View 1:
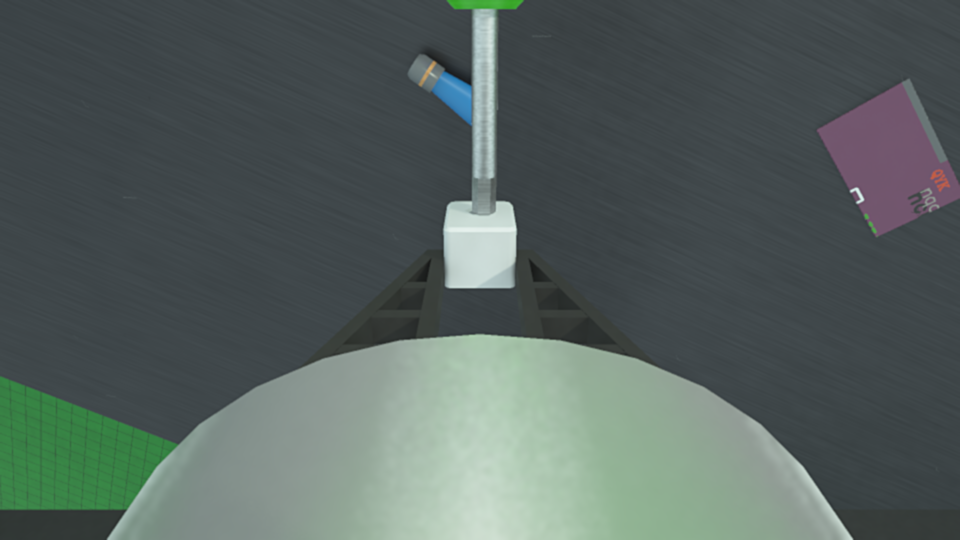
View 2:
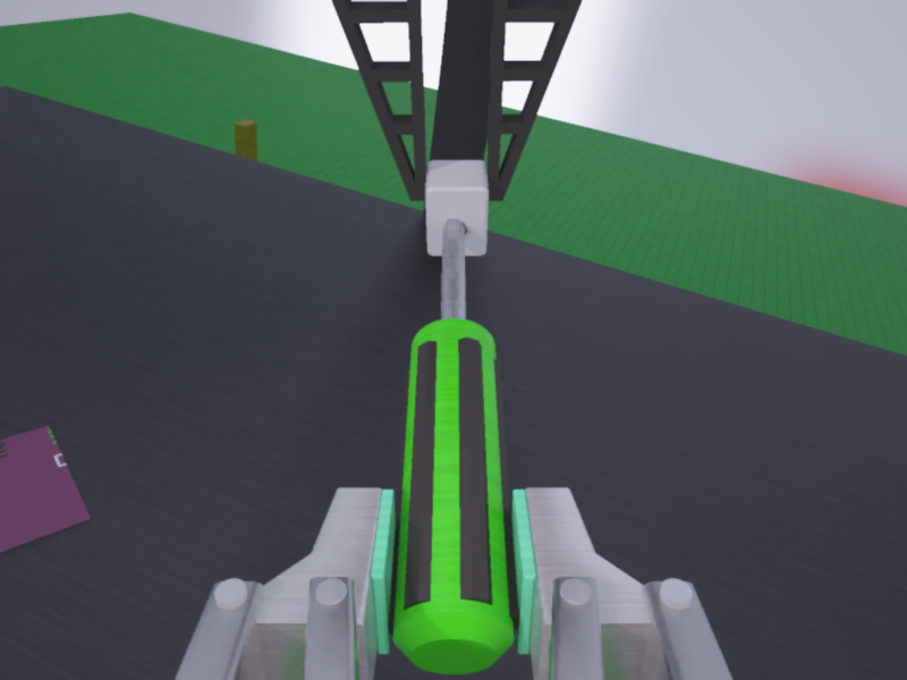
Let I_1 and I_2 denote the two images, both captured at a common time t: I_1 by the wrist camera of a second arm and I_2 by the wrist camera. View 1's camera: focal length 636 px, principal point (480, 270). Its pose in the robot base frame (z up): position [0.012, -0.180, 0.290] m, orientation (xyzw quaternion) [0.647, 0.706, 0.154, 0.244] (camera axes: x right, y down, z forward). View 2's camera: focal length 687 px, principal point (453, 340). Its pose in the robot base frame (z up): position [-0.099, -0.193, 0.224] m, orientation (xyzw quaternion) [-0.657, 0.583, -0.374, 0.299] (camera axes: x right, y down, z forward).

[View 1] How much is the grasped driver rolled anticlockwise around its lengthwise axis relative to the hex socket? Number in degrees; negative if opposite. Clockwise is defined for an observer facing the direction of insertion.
-0.1
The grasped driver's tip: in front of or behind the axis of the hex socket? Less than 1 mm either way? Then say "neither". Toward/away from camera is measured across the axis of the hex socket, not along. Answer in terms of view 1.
In front
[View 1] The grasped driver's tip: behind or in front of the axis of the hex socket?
In front
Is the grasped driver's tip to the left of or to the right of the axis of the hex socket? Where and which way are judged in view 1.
Right
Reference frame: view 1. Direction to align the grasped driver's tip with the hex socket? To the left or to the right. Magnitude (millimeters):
0.8 mm left
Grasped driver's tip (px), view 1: (483, 212)
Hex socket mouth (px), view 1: (480, 210)
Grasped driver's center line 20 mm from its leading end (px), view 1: (484, 136)
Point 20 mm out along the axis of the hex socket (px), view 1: (480, 135)
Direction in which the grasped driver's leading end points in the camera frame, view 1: [0.00, 0.92, 0.38]
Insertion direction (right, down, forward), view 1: [0.00, 0.92, 0.38]
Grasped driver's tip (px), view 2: (453, 226)
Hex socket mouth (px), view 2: (456, 232)
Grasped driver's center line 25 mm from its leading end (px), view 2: (453, 278)
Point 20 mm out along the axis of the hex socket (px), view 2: (456, 274)
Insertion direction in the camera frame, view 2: [0.00, -0.69, 0.73]
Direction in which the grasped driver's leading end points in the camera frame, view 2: [0.00, -0.69, 0.73]
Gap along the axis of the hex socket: 0.2 mm
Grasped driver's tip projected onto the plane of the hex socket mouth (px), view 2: (453, 225)
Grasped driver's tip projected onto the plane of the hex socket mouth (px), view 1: (483, 213)
